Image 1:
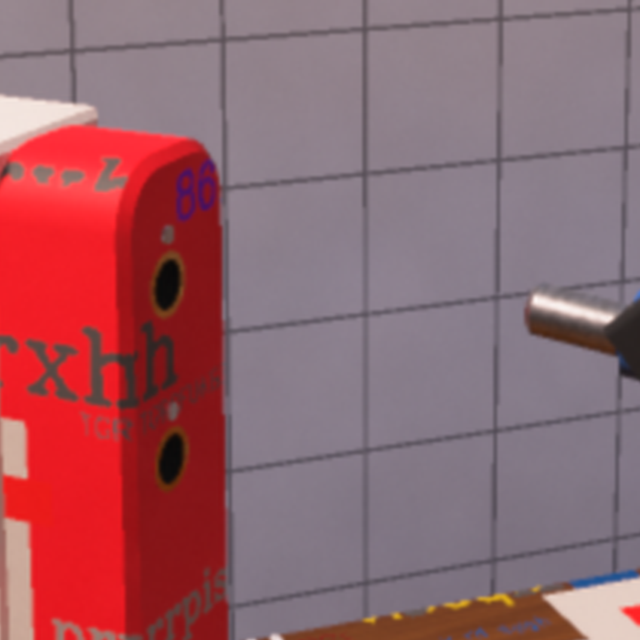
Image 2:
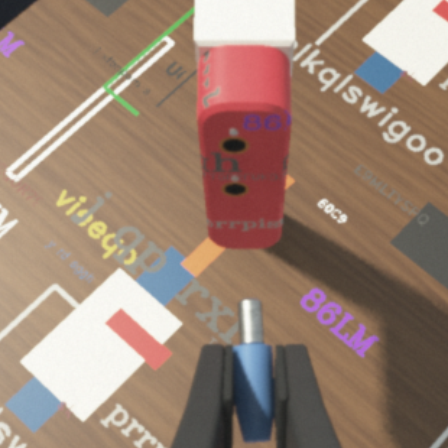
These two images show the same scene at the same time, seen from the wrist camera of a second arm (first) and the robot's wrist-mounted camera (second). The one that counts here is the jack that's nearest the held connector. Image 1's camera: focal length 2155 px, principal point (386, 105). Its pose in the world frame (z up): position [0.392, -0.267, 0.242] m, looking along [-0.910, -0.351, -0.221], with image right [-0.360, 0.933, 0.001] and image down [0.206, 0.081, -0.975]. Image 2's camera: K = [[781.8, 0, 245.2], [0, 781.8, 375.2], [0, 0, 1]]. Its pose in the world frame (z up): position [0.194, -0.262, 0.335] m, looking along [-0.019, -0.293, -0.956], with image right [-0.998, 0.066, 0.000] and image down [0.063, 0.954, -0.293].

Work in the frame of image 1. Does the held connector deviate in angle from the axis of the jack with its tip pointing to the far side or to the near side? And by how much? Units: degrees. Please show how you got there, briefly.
Tip at (529, 306)
10 mm back along its center line: (622, 330)
If it were straight, that would be at (622, 319)
The difference has a component of 2.8 px to the far side
At about 2.96 px/mm, that's 2.8 / 2.96 = 0.9 mm
Its tail end leans asin(0.9 / 10) = 5° that way, so its tip points to the near side
Answer: near side, 5°

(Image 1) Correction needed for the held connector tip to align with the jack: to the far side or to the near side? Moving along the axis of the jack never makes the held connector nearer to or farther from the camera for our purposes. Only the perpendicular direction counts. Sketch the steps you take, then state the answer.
Image 1: tip at (529, 306), jack at (167, 284)
Image 2: tip at (249, 299), jack at (234, 145)
Let g be the gap along the axis, d the offset away from image 1's camera, and s the offset downward in image 1
s ≈ -3.2 mm
In image 1 it looks 37.1 mm out along the axis: 0.87 g + 0.49 d = 37.1
In image 2 it looks 3.6 mm across the axis (right is positive): 0.95 d - 0.32 s = 3.6
Solving: g = 41.1 mm, d = 2.7 mm
Answer: near side
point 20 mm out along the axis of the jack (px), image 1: (331, 308)
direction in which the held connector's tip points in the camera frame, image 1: [-0.92, -0.21, 0.33]
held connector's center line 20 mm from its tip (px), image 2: (254, 388)
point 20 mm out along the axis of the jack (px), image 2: (233, 219)
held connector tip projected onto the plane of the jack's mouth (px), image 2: (249, 140)
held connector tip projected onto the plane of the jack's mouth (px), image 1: (183, 257)
